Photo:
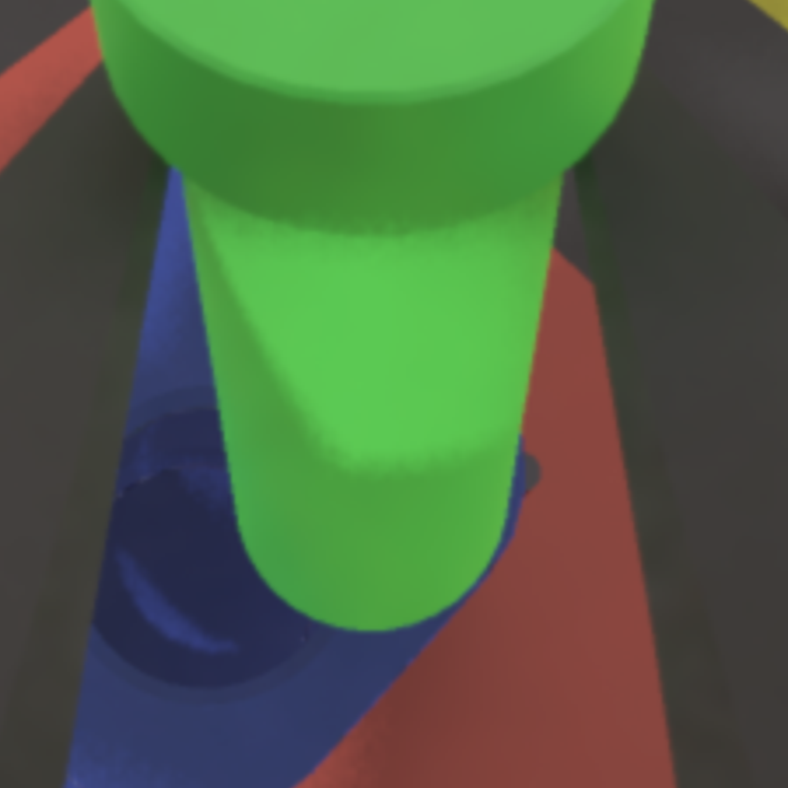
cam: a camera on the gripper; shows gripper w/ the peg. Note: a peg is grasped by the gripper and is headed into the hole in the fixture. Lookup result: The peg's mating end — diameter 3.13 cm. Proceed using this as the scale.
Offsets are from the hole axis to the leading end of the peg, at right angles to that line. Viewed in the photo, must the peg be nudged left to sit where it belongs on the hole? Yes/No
Yes

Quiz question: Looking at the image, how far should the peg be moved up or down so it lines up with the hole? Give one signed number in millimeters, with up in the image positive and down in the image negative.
-3.0 mm

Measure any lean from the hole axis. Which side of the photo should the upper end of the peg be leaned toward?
The right.

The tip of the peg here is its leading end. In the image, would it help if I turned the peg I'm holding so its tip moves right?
No

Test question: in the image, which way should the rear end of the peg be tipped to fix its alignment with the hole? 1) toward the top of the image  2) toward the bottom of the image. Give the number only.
2

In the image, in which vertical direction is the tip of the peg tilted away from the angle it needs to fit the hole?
Down

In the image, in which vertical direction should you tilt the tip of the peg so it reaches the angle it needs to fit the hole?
Up
